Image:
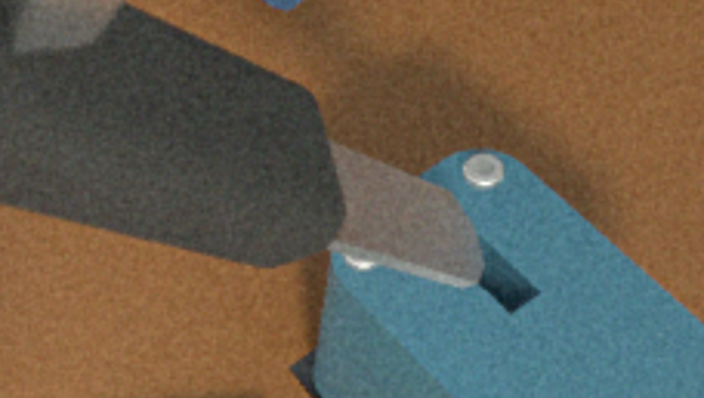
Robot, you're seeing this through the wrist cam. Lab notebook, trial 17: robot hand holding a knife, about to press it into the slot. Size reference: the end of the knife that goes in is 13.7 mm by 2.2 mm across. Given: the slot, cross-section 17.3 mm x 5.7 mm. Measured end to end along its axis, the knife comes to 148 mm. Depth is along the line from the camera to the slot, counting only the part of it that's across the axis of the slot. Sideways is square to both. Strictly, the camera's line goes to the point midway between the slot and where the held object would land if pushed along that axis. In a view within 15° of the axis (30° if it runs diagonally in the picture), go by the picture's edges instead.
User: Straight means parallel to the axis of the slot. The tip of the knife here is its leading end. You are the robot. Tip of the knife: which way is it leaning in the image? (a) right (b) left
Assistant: a

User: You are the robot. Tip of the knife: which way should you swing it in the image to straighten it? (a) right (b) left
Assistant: b

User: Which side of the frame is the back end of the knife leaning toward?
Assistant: Left

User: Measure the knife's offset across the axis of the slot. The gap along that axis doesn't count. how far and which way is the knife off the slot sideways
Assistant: 1.7 mm left

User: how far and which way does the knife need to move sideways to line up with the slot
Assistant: 1.7 mm right

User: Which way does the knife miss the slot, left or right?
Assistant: left

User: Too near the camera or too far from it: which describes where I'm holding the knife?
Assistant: Too near the camera.

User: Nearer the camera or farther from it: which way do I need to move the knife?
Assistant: Farther from it.

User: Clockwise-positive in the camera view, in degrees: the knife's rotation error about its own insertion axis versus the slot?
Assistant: 28.4°

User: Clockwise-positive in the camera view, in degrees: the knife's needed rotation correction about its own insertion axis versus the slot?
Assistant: -28.4°

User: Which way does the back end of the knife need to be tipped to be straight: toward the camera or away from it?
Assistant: The back end needs to be tipped away from the camera.

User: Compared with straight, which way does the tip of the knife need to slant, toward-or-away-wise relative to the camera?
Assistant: Toward the camera
